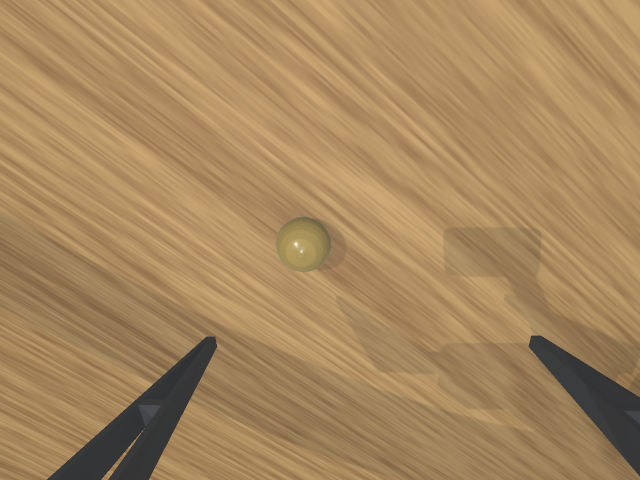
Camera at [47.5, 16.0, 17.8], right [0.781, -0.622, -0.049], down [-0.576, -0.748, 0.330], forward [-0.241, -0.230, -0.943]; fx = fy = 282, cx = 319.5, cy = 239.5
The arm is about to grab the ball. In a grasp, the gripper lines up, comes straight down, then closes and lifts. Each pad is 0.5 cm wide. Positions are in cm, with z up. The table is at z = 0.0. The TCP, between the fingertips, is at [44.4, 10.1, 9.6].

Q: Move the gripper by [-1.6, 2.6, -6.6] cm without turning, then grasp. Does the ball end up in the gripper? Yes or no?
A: No

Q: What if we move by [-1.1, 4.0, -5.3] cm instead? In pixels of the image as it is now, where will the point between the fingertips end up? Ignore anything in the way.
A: [292, 228]

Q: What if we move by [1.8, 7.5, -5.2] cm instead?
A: [290, 131]

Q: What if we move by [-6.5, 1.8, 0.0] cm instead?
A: [203, 392]

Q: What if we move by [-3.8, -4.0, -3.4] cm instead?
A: [345, 384]

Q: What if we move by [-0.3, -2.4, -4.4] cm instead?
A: [381, 317]

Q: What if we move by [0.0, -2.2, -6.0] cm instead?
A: [378, 295]

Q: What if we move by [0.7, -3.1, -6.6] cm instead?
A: [395, 295]
